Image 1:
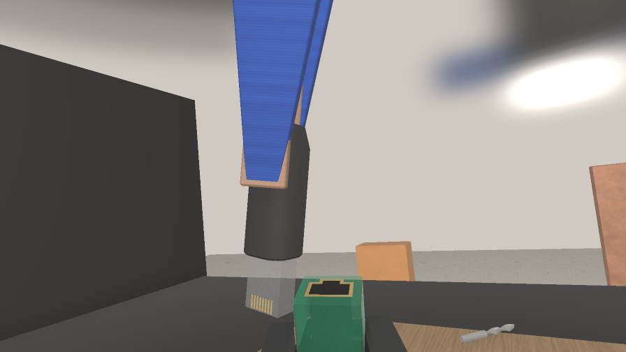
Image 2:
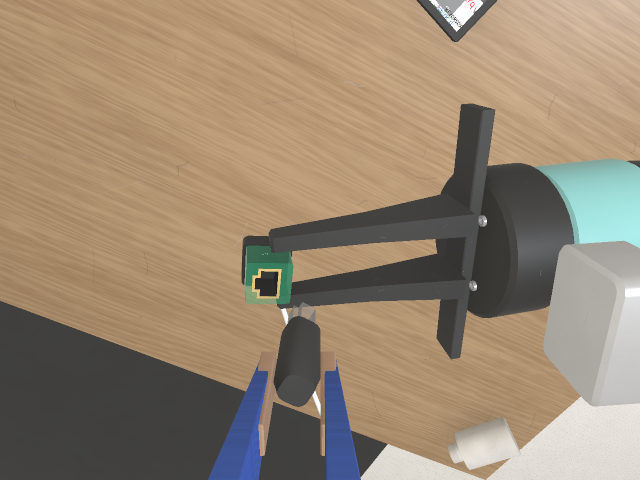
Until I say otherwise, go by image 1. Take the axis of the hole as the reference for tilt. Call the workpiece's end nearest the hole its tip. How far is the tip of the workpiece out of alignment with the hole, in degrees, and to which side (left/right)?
9 degrees, left

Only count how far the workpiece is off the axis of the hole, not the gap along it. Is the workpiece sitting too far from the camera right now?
No

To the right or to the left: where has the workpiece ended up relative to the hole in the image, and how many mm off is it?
To the left, 18.1 mm

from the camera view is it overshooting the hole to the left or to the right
to the left

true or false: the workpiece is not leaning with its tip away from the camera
true

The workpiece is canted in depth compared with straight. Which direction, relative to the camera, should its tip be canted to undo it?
Away from the camera

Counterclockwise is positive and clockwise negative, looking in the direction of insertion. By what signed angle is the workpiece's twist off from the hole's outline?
-25°

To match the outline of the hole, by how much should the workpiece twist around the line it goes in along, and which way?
Anticlockwise, 25°.

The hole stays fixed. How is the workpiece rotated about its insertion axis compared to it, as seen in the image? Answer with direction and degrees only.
clockwise 25 degrees
